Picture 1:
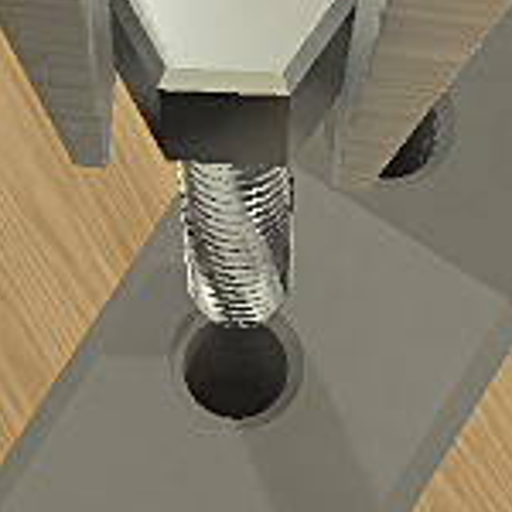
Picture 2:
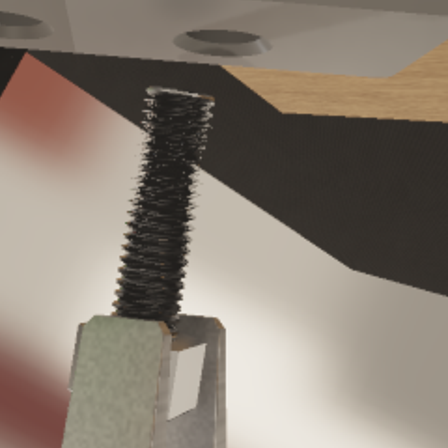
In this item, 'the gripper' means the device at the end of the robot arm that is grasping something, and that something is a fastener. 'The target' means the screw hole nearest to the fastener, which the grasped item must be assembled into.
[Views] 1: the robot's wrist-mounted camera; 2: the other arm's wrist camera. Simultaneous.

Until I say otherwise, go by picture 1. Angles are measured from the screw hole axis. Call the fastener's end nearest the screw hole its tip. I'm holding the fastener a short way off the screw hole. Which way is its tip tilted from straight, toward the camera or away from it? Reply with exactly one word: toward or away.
toward
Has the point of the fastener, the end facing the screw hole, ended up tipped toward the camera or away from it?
Toward the camera
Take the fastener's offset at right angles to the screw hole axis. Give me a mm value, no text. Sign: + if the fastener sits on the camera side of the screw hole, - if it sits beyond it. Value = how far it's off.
-5
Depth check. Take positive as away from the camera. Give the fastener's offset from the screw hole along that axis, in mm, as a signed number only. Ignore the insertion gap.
+5
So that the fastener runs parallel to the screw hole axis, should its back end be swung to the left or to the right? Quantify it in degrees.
4.5° right
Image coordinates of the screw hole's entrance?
[236, 363]
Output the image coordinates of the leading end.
[240, 283]
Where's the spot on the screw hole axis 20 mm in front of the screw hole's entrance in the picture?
[248, 276]
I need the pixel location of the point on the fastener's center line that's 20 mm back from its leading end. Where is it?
[235, 137]
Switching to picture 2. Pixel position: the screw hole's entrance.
[222, 44]
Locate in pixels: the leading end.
[180, 92]
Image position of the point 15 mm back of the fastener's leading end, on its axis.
[159, 225]
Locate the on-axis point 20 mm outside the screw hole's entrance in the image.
[210, 226]
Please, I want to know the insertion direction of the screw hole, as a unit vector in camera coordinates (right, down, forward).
[0.07, -0.99, 0.13]
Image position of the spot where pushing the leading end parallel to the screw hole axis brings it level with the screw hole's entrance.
[184, 46]
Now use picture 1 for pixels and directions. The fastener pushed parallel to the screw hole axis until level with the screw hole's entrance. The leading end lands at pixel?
[237, 306]
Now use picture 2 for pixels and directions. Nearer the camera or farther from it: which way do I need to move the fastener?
Nearer the camera.
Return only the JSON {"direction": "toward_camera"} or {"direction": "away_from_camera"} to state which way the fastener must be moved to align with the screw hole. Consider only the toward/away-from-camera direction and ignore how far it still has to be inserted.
{"direction": "toward_camera"}
